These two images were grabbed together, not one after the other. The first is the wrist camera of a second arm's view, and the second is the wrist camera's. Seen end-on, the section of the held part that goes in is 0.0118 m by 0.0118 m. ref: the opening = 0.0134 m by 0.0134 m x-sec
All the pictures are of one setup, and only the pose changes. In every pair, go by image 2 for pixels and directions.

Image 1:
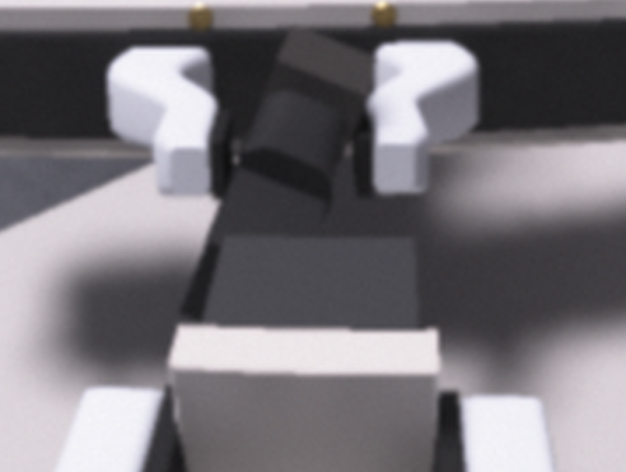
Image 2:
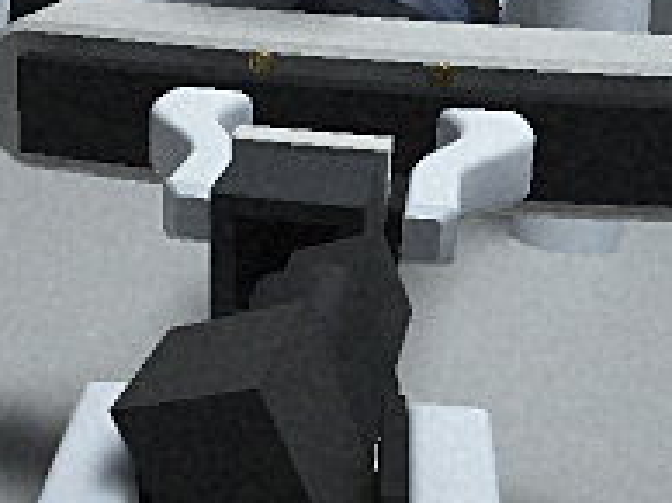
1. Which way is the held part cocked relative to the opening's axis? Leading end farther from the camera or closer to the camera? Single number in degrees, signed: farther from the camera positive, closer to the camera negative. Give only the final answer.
-2
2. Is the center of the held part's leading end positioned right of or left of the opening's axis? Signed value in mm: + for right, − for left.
9
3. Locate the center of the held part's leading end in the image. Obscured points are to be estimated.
(354, 279)

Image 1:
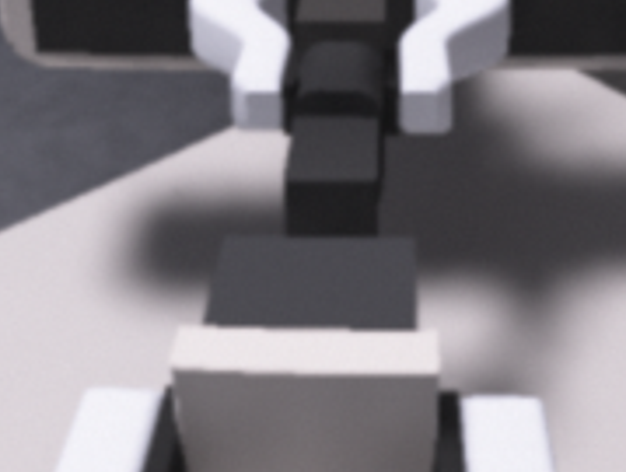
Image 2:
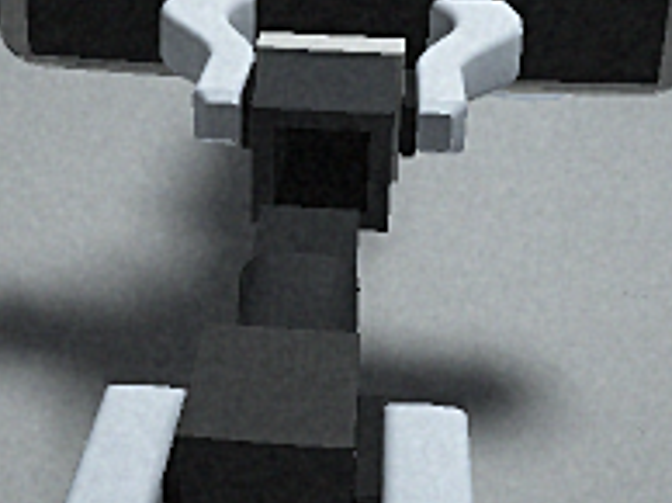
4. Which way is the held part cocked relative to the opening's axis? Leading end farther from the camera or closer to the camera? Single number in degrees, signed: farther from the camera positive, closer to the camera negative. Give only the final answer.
0
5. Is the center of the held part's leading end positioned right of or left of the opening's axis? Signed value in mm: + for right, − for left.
0
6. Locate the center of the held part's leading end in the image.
(310, 245)

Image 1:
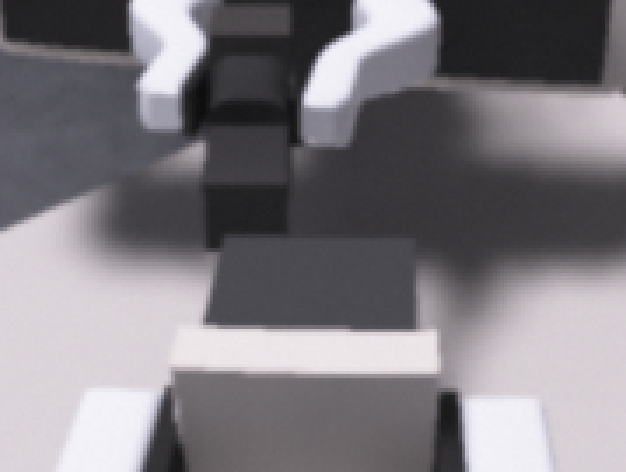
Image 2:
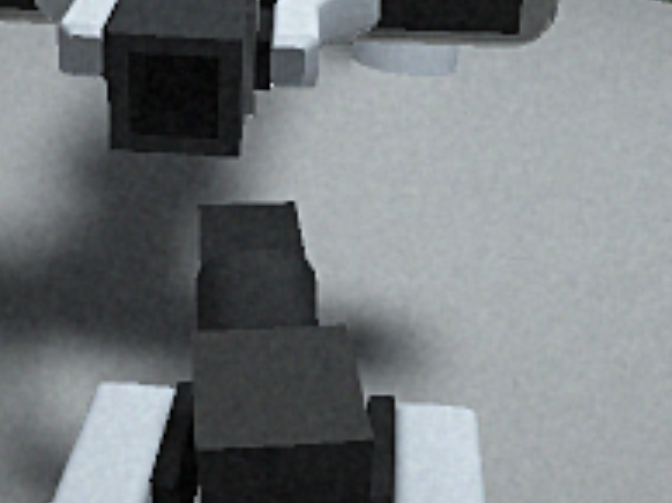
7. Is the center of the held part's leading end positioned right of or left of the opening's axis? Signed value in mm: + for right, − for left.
13
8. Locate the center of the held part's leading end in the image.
(247, 241)

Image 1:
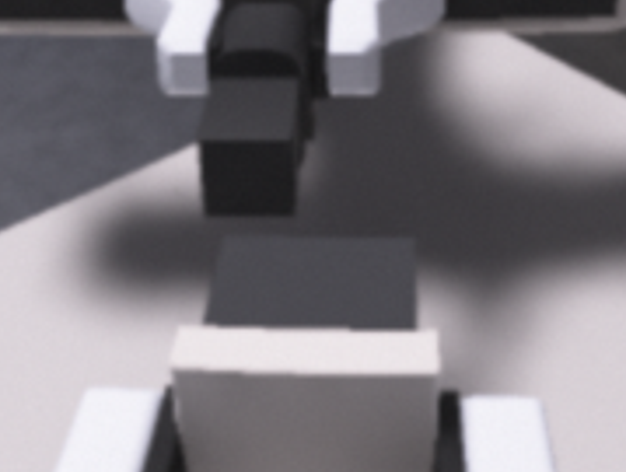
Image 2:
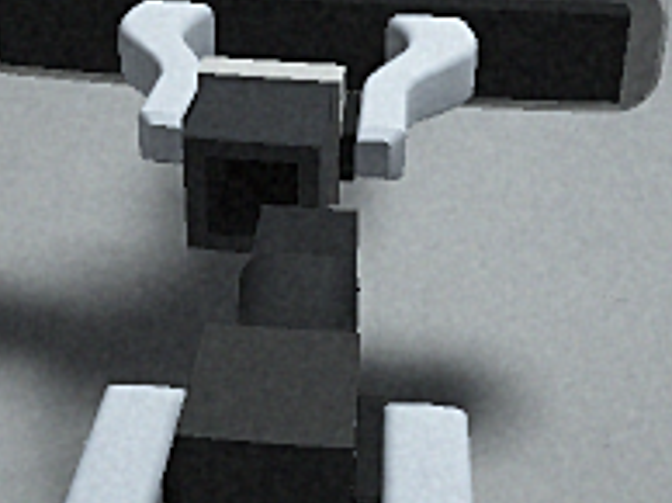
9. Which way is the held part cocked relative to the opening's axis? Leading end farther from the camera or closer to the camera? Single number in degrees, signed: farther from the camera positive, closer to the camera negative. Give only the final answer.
2
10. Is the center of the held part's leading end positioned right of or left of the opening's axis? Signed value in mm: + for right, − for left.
9
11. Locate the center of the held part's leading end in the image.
(310, 245)
